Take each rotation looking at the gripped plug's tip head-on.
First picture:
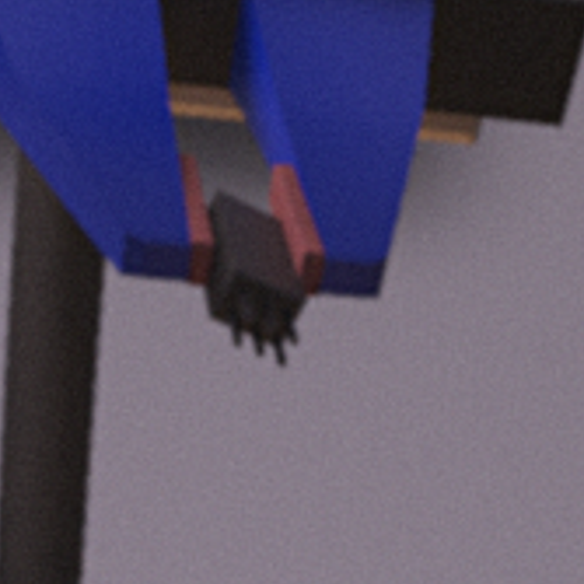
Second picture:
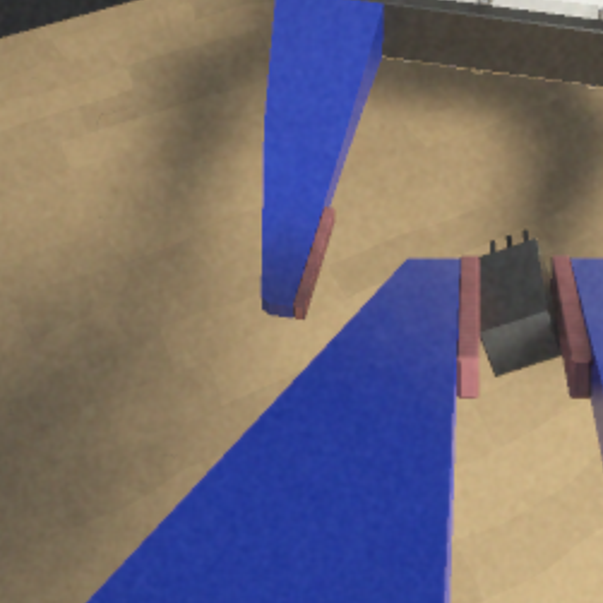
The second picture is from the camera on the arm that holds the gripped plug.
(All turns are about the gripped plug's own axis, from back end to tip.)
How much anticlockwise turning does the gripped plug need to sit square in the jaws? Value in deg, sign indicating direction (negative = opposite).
+19
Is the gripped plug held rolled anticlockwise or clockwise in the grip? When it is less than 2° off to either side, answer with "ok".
clockwise
